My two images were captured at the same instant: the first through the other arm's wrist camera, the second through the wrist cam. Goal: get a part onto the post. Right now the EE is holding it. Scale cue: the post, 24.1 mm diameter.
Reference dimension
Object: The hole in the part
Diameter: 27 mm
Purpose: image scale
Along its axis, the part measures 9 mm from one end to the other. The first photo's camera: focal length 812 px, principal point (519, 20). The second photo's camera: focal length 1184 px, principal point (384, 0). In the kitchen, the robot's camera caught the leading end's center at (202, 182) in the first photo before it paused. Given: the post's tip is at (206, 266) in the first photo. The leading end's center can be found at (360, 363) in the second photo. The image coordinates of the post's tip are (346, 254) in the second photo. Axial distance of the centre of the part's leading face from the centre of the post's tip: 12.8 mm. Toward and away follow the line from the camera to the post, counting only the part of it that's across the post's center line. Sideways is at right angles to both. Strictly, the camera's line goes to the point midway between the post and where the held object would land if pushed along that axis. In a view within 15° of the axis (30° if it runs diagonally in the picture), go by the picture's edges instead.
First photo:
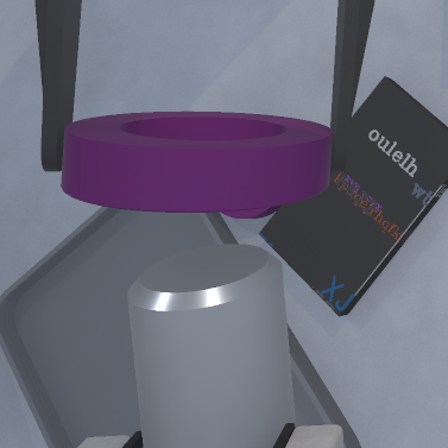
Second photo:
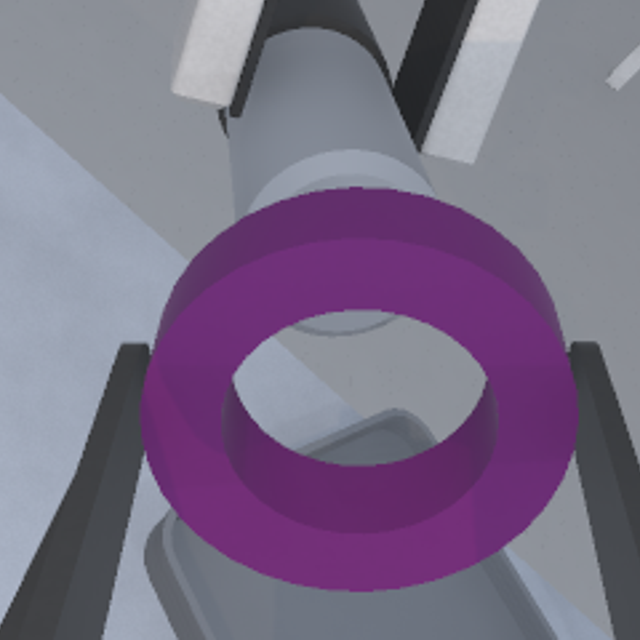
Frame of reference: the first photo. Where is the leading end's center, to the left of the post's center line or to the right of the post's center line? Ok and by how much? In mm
1 mm right
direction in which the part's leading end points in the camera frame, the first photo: [-0.07, 1.00, 0.00]
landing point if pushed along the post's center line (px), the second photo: (344, 297)
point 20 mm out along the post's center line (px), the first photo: (194, 149)
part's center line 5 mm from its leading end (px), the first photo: (204, 153)
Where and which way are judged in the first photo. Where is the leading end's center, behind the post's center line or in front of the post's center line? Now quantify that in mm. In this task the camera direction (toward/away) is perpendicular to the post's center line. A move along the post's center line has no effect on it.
6 mm behind
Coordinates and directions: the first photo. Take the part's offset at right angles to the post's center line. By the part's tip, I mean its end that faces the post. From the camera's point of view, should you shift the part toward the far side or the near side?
The near side
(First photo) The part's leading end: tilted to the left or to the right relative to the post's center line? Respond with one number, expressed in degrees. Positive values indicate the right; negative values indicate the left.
-8.5
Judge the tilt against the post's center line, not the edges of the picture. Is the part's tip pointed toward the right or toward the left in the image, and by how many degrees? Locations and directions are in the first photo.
Toward the left, 8.5°
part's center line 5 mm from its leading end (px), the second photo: (360, 395)
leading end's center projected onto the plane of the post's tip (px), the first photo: (209, 254)
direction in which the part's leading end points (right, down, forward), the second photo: [-0.02, -0.36, 0.93]
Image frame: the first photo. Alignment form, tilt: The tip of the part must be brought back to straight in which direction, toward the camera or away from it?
The tip must be brought back 2.5° away from the camera.
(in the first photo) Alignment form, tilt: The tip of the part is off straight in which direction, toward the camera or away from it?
The tip is off straight by 2.5° toward the camera.
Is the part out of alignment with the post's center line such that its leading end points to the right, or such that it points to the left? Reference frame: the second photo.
right
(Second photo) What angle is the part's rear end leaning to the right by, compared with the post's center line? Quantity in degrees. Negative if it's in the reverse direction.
-8.8
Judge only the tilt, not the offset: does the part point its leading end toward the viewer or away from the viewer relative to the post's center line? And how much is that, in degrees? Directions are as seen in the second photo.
1.4 degrees toward
